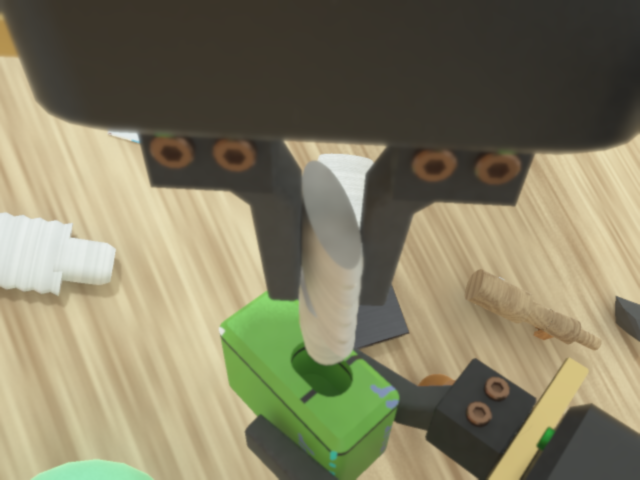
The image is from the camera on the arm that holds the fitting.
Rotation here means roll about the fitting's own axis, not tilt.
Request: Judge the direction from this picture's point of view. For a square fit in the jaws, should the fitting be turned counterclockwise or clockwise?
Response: clockwise

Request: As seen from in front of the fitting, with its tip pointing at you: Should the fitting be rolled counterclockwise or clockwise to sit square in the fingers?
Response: counterclockwise

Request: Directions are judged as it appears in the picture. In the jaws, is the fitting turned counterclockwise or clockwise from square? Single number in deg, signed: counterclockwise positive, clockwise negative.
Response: 17

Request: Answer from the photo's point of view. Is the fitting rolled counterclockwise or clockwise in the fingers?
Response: counterclockwise
